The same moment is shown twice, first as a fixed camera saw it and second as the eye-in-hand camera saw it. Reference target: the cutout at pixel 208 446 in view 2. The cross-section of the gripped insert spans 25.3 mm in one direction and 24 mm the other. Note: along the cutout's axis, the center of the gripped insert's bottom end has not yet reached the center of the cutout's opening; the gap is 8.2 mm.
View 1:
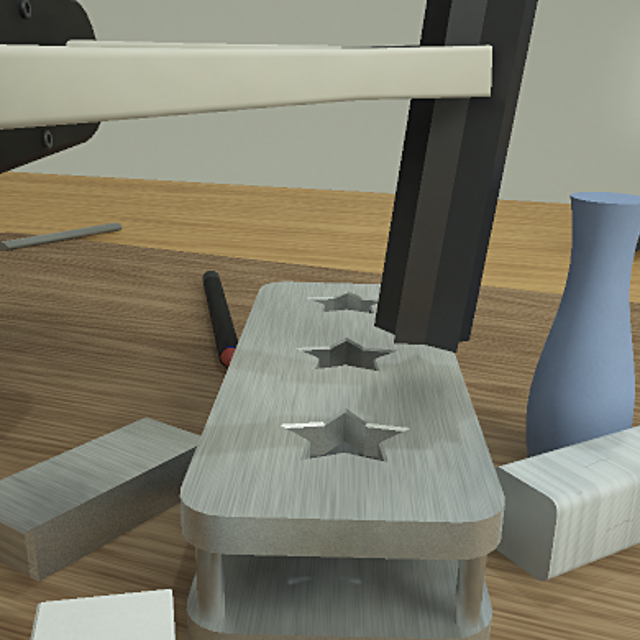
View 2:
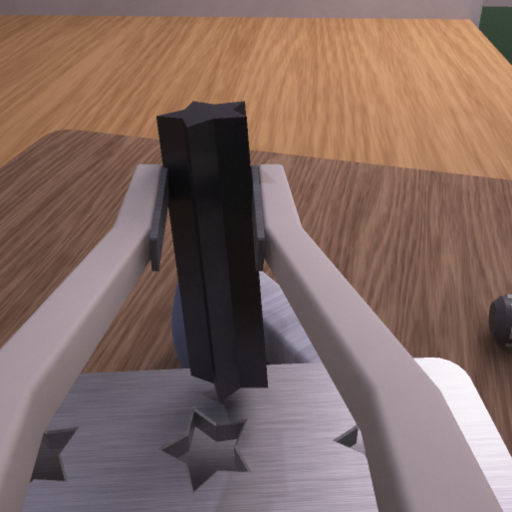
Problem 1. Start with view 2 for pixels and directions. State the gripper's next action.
Tilt the gripped insert's rear end 3° right and 7° closer to the camera, pivoting on its tip. Move the gripped insert 0.008 m left and 0.019 m closer to the camera. Then guide it straight in.
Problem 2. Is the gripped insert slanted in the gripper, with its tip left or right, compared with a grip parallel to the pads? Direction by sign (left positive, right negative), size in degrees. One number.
-5
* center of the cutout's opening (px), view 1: (346, 354)
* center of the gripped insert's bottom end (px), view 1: (422, 337)
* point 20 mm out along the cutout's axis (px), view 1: (348, 282)
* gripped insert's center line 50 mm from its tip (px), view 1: (459, 135)
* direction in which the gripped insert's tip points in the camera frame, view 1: [-0.15, 0.93, 0.32]
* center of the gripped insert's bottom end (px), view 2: (232, 372)
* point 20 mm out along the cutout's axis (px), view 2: (205, 398)
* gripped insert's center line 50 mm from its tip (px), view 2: (218, 231)
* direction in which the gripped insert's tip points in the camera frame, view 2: [0.09, 0.94, 0.34]
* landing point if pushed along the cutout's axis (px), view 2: (233, 391)
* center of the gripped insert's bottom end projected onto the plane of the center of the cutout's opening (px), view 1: (420, 367)
